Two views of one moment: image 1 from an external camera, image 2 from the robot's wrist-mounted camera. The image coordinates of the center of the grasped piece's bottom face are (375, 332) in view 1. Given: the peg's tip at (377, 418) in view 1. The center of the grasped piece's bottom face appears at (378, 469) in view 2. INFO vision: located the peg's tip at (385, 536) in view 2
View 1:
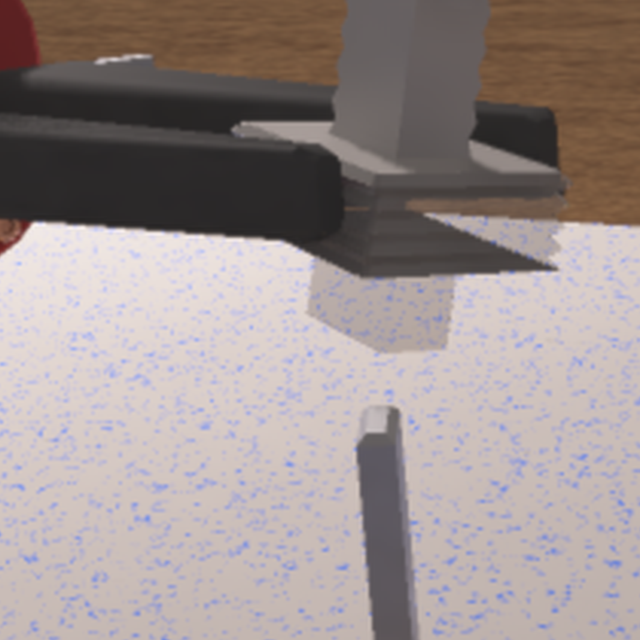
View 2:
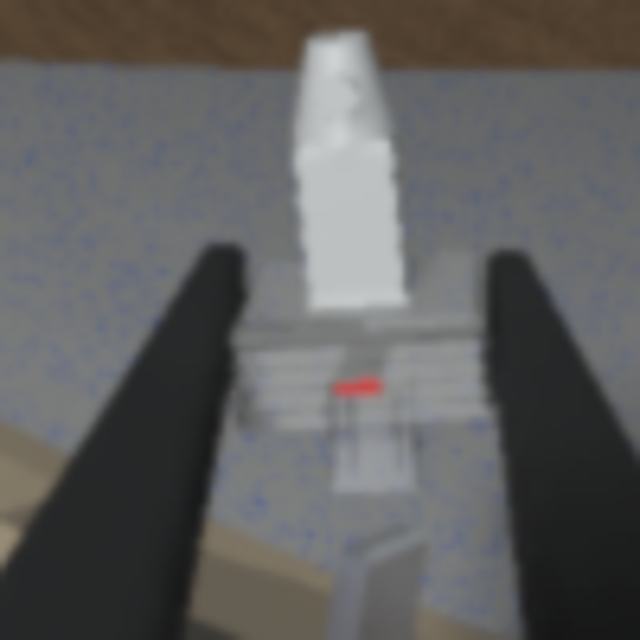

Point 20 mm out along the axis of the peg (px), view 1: (360, 230)
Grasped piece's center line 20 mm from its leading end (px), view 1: (399, 140)
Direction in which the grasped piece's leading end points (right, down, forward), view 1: [-0.10, 0.98, 0.18]
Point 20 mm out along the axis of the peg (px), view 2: (409, 364)
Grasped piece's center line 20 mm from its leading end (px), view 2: (360, 284)
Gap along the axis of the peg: 8.5 mm
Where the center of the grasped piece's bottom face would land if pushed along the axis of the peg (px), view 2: (368, 540)
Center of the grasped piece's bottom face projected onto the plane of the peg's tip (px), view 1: (381, 410)
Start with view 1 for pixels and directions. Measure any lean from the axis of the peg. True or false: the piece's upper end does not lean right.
false
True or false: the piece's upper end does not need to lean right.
true
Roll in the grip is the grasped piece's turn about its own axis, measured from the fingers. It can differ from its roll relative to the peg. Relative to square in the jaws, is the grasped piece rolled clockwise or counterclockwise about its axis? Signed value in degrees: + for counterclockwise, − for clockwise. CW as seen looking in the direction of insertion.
-3
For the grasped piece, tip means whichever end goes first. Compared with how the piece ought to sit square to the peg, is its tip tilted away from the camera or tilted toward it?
Toward it
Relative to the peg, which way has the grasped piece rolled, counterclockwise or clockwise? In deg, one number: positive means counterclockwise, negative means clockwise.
+39
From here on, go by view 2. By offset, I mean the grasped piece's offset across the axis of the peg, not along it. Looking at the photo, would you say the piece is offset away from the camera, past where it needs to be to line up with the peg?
No
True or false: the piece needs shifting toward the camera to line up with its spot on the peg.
False
